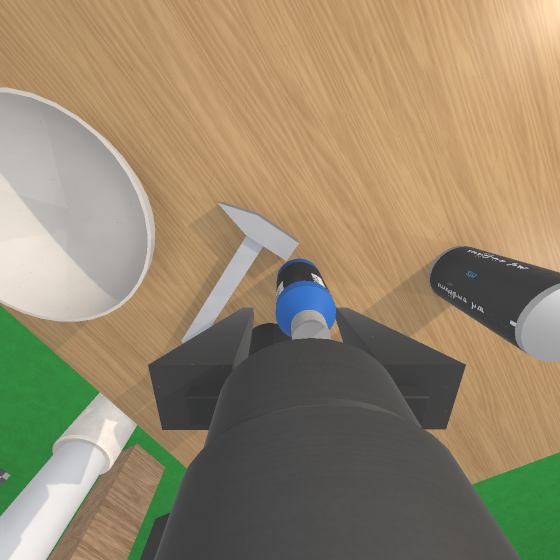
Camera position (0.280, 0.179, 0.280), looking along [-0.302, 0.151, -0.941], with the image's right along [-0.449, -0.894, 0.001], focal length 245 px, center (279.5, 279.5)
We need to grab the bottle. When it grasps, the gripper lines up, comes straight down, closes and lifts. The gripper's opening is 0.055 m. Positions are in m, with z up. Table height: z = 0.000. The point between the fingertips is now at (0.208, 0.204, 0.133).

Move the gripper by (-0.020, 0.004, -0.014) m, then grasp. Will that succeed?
Yes.

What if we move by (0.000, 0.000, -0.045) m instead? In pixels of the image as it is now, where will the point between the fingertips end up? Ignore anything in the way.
(291, 288)

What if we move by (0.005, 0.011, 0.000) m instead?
(276, 313)

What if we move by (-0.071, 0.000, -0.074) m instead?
(319, 334)

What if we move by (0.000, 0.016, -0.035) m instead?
(274, 300)

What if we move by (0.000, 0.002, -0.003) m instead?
(292, 312)

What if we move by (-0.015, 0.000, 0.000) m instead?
(304, 330)

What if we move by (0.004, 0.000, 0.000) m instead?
(292, 308)

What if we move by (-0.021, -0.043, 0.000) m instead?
(366, 312)
